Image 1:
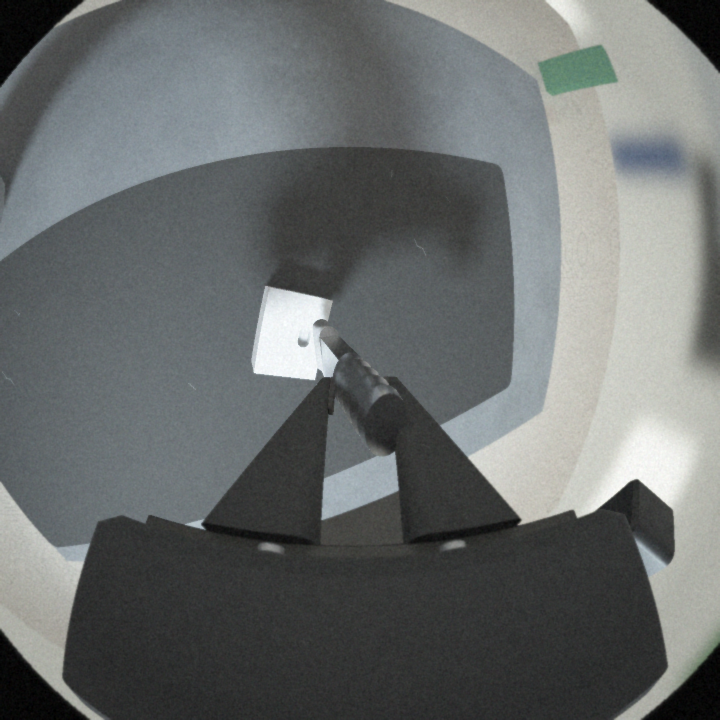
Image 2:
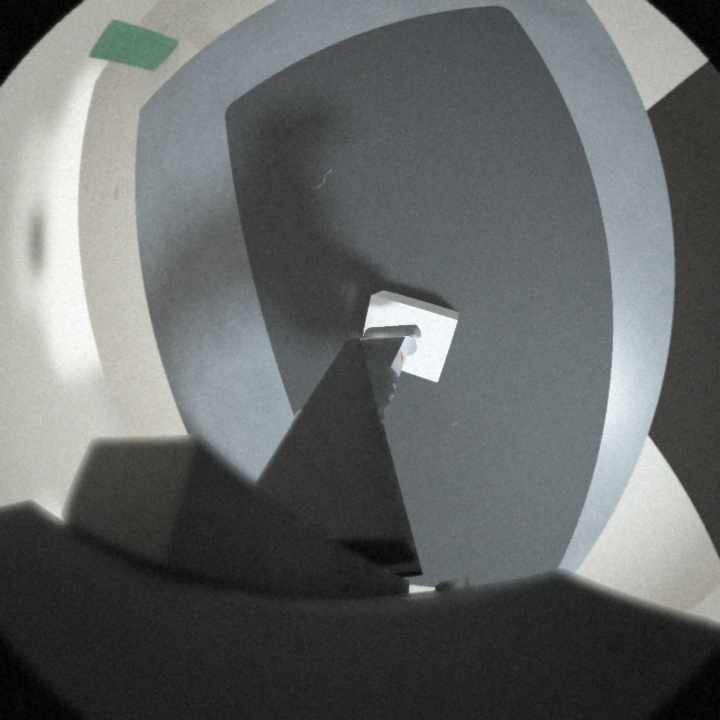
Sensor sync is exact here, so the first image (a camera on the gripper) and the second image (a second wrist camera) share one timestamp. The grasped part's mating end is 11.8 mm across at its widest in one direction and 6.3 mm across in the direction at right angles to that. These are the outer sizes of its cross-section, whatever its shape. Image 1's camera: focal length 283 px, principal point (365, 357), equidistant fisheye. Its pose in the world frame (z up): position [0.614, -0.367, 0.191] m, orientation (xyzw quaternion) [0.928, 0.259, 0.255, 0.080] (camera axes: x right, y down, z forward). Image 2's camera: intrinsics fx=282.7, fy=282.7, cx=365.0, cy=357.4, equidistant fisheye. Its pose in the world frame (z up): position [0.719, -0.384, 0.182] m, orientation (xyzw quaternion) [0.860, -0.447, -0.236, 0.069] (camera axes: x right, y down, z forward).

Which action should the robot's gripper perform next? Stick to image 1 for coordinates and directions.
Tilt the grasped part's back end 4 degrees right and 3 degrees up in the image, pivoting on its tip. Turn it 20 degrees clockwise, as seen from its back end. Shift the grasped part 4 mm left and 2 mm down in the image. Then guide it straight in.
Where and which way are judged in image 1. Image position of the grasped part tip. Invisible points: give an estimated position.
(320, 342)
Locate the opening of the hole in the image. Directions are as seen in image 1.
(304, 337)
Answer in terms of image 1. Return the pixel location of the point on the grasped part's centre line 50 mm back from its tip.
(349, 380)
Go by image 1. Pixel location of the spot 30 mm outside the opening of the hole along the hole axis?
(318, 349)
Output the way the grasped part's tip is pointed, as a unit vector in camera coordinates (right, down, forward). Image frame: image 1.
[-0.36, -0.34, 0.87]
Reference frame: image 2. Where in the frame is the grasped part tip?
(394, 330)
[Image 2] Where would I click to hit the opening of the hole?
(407, 327)
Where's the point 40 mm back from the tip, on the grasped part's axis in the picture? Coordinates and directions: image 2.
(373, 364)
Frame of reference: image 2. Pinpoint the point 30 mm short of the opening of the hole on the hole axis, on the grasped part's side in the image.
(394, 341)
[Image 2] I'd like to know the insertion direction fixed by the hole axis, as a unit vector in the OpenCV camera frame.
[0.34, -0.33, 0.88]
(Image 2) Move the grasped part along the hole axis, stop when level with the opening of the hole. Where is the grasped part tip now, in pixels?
(404, 321)
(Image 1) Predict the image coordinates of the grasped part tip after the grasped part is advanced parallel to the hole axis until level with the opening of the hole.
(309, 333)
